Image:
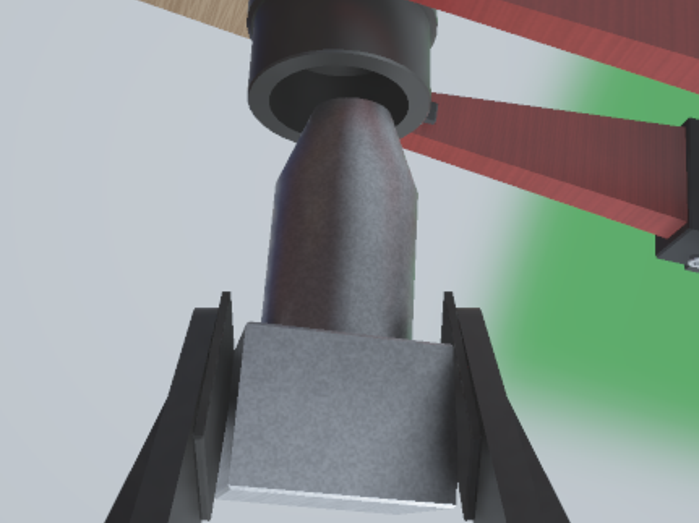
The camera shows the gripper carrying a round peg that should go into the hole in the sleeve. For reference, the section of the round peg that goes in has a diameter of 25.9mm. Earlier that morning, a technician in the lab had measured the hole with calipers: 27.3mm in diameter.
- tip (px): [352, 116]
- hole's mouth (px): [338, 105]
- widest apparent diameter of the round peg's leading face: 78 px
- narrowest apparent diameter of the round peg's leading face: 35 px
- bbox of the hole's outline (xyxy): [269, 65, 408, 140]
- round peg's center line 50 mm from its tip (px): [332, 383]
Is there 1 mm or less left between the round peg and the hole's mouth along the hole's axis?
no
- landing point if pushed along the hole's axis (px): [352, 91]
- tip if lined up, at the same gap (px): [337, 130]
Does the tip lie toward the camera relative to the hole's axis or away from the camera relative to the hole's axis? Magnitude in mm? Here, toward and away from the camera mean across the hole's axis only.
toward, 5.3 mm
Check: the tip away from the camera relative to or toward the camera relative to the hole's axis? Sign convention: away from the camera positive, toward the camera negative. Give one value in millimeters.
-5.3
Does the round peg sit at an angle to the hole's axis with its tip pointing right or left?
right
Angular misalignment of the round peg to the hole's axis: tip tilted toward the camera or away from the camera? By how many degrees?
toward, 5 degrees
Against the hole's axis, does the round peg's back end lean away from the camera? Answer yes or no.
yes
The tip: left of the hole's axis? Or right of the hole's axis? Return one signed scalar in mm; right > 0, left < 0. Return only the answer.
2.6
